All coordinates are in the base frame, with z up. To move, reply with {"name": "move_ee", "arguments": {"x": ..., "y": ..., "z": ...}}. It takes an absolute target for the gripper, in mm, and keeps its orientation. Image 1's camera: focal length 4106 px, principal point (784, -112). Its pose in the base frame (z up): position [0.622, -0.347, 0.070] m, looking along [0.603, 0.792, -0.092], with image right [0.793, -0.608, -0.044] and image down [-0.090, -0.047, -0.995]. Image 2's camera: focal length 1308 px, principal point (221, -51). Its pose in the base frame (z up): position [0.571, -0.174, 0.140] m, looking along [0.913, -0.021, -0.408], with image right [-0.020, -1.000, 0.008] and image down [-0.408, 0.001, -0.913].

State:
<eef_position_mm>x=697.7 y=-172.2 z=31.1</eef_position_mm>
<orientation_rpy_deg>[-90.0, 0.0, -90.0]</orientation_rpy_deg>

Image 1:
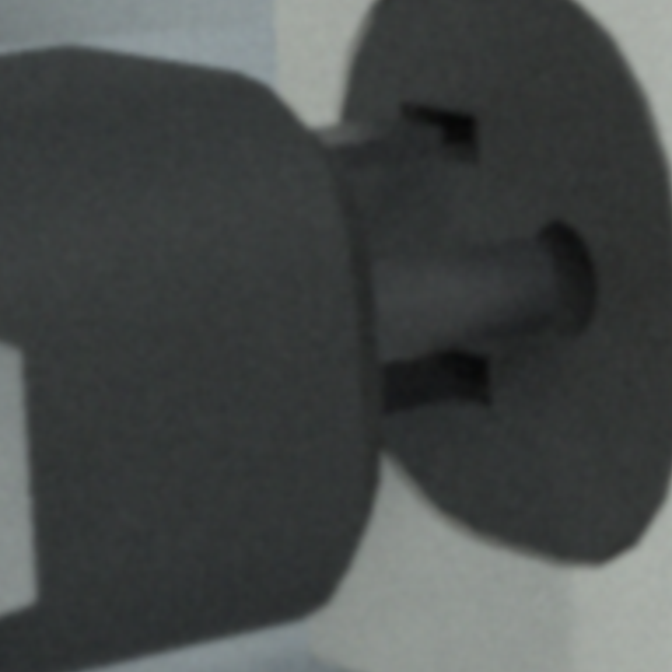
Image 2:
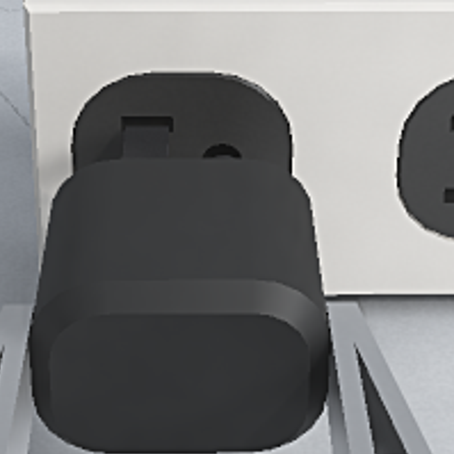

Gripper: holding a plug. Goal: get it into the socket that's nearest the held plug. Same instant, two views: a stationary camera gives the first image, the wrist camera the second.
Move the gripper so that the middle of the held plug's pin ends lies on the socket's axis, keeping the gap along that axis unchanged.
{"name": "move_ee", "arguments": {"x": 697.7, "y": -172.1, "z": 31.0}}
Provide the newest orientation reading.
[-90.0, 0.0, -90.0]
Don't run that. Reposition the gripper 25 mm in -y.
{"name": "move_ee", "arguments": {"x": 697.7, "y": -197.2, "z": 31.1}}
